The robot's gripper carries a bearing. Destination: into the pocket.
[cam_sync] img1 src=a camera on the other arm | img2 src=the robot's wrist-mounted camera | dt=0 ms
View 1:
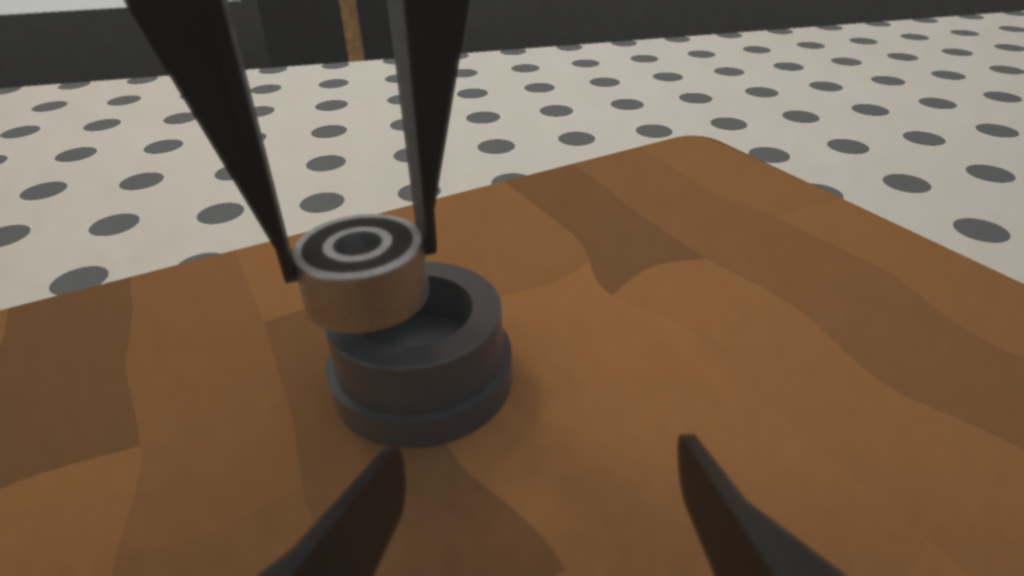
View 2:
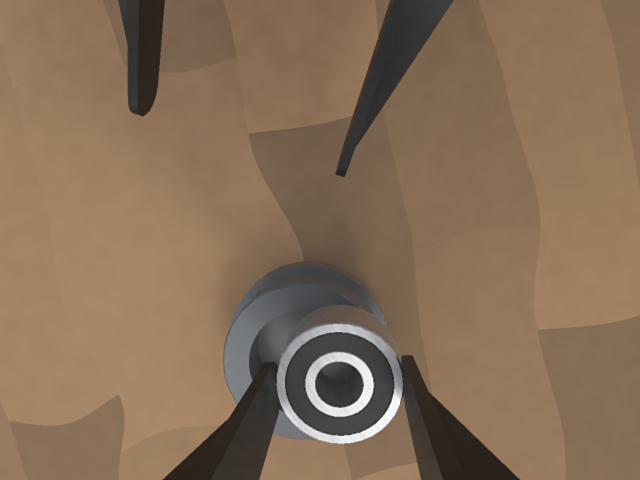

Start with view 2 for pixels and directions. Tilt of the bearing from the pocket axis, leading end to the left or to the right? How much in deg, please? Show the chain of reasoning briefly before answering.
Leading end at [340, 360]
10 mm back along its center line: [339, 379]
If it were straight, that would be at [339, 378]
The difference has a component of 0.4 px to the right
At about 4.86 px/mm, that's 0.4 / 4.86 = 0.1 mm
Its tail end leans asin(0.1 / 10) = 1° that way, so its leading end points to the left
So: 1 deg left
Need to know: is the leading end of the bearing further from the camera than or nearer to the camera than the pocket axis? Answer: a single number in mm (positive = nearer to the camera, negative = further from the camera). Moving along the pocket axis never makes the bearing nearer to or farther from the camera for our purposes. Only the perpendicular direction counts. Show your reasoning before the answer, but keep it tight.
View 2: leading end at [340, 360], pocket at [302, 364]
View 1: leading end at [367, 295], pocket at [413, 308]
Let g be the gap along the axis, d the offset away from view 2's camera, and s the offset to the right in view 2
s ≈ 8.6 mm
In view 2 it looks -2.9 mm out along the axis: 0.37 g + 0.92 d - 0.09 s = -2.9
In view 1 it looks 4.1 mm out along the axis: 0.81 g + 0.59 d + 0.06 s = 4.1
Solving: g = 8.6 mm, d = -5.8 mm
So: +5.8
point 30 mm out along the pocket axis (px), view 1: [397, 189]
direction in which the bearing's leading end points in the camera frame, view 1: [0.03, 0.83, 0.56]
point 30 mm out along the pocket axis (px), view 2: [287, 423]
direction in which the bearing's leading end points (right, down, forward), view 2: [0.06, -0.15, 0.99]
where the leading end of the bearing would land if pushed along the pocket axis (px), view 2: [341, 347]
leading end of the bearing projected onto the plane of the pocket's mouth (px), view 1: [373, 328]
